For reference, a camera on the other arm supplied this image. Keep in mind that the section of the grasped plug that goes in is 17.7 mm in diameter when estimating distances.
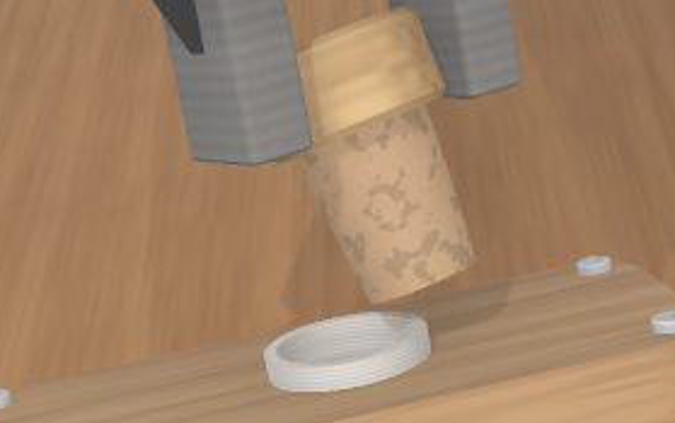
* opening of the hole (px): (345, 338)
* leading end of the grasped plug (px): (423, 281)
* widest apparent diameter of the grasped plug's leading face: 115 px
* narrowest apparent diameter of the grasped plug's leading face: 11 px
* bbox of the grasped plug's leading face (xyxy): [370, 259, 476, 304]
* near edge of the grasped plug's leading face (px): (423, 287)
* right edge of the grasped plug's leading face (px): (476, 259)
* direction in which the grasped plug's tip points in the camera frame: [0.38, 0.92, 0.08]
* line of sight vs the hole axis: 73.3°
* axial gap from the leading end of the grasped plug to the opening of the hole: 4 mm
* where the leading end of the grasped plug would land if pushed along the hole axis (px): (428, 312)
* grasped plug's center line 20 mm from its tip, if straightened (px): (396, 132)
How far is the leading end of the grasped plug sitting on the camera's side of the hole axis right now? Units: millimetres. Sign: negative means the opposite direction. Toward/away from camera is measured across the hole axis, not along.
-5
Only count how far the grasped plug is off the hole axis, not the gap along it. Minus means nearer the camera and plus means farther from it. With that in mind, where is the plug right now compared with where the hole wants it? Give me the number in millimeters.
+5 mm
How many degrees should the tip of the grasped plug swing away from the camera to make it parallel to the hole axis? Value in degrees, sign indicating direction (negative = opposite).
9.9
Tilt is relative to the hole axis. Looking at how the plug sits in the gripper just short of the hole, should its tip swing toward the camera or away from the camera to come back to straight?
Its tip should swing 9.9° away from the camera.
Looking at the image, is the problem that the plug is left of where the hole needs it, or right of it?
It's right of it.
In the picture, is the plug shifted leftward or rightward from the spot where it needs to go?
It's shifted rightward.
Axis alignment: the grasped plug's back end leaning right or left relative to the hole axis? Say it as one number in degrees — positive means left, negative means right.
12.1
